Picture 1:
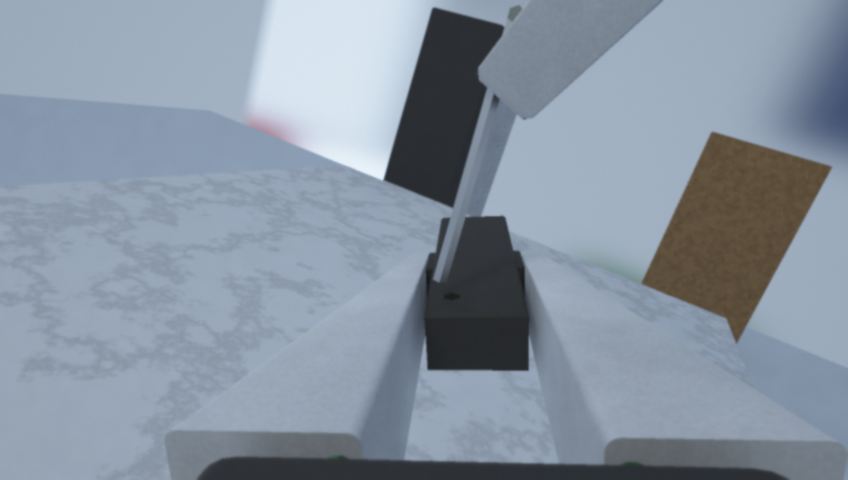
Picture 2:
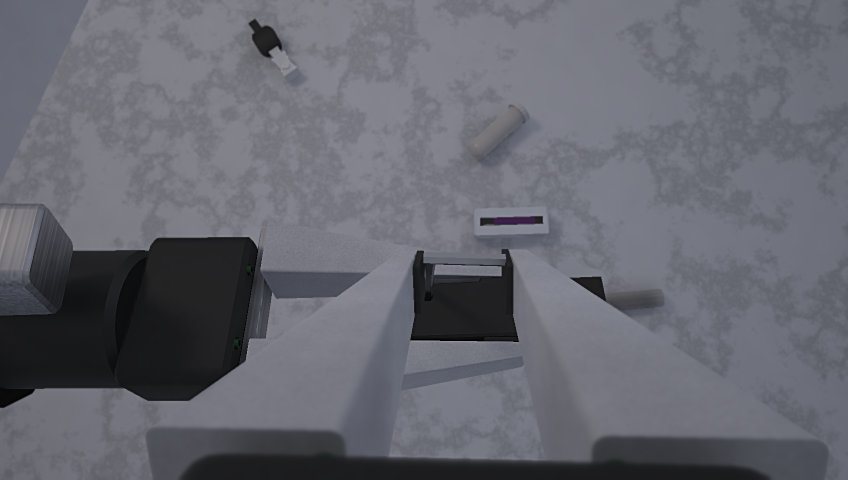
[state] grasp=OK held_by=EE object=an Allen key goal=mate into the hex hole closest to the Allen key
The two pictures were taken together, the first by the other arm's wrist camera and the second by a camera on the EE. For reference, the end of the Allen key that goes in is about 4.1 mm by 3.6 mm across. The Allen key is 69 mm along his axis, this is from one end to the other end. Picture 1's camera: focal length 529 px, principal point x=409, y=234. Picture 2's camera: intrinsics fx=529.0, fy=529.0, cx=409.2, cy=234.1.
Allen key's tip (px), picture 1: x=439, y=280
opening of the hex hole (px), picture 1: x=452, y=296
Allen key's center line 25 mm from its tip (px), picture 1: x=465, y=190
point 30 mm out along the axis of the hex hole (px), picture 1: x=447, y=185
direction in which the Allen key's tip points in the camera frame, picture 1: [-0.25, 0.93, 0.26]
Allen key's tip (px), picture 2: x=427, y=285
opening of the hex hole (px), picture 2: x=428, y=296
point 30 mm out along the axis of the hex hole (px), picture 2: x=422, y=265
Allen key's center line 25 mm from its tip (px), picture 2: x=428, y=277
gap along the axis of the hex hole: 4.4 mm
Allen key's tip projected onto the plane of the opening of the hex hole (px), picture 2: x=428, y=290
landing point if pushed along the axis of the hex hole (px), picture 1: x=440, y=296
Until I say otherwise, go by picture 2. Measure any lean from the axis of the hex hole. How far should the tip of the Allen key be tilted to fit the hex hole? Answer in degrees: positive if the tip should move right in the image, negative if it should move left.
+2°
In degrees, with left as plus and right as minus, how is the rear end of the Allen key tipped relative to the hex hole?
-2°
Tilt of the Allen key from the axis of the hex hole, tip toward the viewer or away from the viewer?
away
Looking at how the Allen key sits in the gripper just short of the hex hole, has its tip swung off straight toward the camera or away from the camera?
Its tip has swung 18° away from the camera.
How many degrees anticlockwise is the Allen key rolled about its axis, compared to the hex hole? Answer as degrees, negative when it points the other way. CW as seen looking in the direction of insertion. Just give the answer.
-3
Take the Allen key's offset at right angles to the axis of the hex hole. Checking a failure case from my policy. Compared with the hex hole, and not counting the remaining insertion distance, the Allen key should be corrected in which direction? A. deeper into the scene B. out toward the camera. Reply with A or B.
B
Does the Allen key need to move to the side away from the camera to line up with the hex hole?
No
